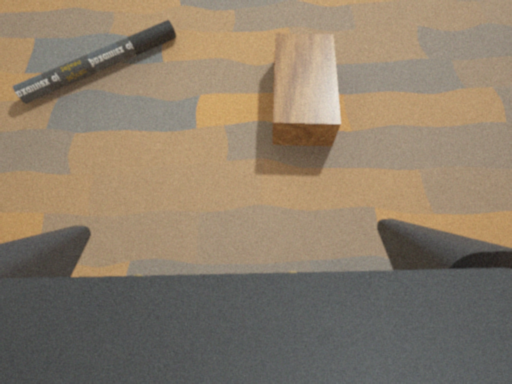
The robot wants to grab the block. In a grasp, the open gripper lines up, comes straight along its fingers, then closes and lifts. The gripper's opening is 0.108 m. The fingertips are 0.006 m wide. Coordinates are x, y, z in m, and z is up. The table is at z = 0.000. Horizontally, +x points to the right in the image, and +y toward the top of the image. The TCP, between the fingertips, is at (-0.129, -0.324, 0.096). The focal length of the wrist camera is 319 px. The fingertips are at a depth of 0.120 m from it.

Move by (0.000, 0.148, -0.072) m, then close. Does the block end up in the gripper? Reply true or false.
false

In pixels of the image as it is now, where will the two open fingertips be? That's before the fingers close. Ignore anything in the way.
(176, 76) and (316, 72)

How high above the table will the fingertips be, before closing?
0.024 m

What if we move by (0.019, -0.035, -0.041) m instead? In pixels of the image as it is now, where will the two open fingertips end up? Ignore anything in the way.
(159, 334) and (401, 329)

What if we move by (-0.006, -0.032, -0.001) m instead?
(53, 322) and (371, 316)

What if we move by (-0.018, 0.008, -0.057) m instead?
(111, 248) and (307, 244)
